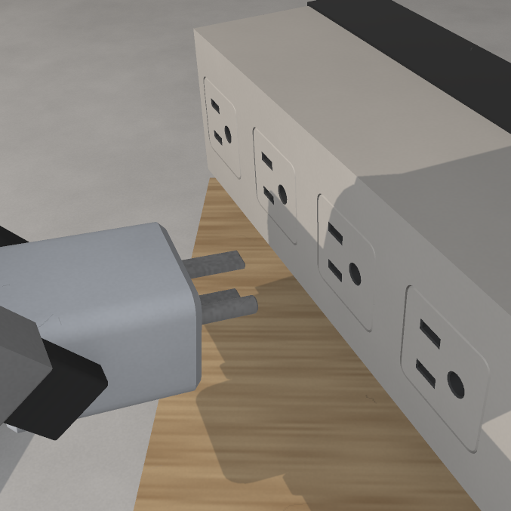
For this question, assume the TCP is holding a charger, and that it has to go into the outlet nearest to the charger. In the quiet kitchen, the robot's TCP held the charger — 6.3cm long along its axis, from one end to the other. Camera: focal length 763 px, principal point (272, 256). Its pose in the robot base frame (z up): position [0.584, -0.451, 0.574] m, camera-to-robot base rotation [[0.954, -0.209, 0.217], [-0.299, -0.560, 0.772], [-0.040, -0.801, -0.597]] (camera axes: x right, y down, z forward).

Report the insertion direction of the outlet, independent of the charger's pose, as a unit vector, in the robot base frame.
[0.99, 0.13, 0.00]
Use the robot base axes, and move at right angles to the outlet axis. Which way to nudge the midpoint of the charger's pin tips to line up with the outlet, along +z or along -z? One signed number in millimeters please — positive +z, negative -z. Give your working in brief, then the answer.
Move down in the image ≈ 0.8 mm, along [0.08, -0.65, -0.76]
Move farther from the camera ≈ 0.1 mm, along [-0.10, 0.75, -0.66]
z: 0.8 × -0.76 + 0.1 × -0.66 = -0.7 mm
Final answer: -0.7
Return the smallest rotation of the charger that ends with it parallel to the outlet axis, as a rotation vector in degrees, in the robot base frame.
[1, -6, 3]
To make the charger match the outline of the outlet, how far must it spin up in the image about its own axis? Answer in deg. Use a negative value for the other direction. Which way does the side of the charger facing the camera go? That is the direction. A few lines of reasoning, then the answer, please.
Across its tip, its midline runs from (246, 310) to (248, 268)
Matched to the outlet, that would run from (246, 311) to (248, 267)
So it's rolled about 2° down in the image
Final answer: +2
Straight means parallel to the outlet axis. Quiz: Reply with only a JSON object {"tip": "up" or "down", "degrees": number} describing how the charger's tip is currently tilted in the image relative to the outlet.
{"tip": "down", "degrees": 6}
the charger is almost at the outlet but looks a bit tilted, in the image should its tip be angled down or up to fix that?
its tip should be angled up.
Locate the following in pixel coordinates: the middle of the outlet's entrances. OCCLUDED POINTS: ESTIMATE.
(344, 262)
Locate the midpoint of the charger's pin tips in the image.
(247, 289)
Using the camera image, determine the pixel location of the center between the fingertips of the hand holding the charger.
(54, 339)
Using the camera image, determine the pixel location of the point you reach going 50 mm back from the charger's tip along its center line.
(50, 329)
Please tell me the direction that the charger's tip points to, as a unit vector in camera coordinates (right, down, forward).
[0.93, -0.17, 0.33]
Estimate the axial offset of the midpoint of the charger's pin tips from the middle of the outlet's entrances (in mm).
28.4 mm
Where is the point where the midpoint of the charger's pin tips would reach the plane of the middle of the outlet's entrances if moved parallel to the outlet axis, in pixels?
(343, 259)
